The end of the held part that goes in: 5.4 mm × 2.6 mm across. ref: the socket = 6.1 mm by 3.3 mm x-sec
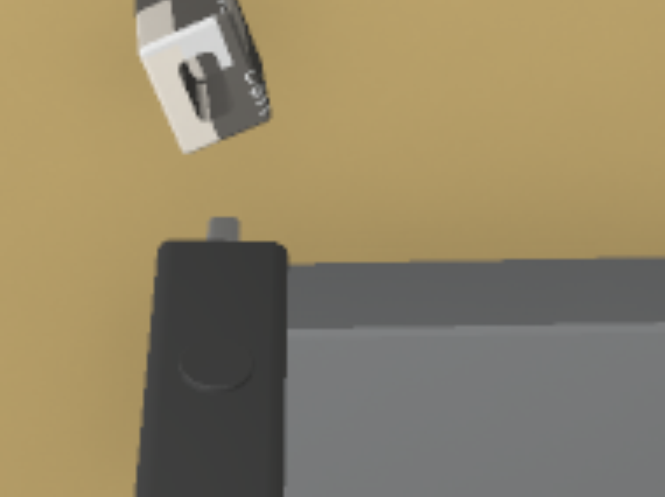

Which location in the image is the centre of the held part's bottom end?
[222, 242]
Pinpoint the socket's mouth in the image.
[206, 87]
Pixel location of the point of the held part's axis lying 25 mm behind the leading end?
[210, 457]
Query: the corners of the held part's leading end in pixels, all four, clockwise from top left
[208, 214], [240, 215], [236, 268], [205, 267]
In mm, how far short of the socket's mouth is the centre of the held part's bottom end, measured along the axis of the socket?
10.9 mm
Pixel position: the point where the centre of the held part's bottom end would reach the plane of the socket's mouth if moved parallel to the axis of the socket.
[212, 168]
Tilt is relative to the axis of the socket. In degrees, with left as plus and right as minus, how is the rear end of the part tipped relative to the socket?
+7°
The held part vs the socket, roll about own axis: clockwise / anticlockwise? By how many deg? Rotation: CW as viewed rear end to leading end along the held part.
Clockwise, 23 degrees
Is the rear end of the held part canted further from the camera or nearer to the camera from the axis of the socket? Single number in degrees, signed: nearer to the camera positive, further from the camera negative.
-2
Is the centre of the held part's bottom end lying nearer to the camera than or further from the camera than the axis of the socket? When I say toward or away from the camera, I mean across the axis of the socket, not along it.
Further
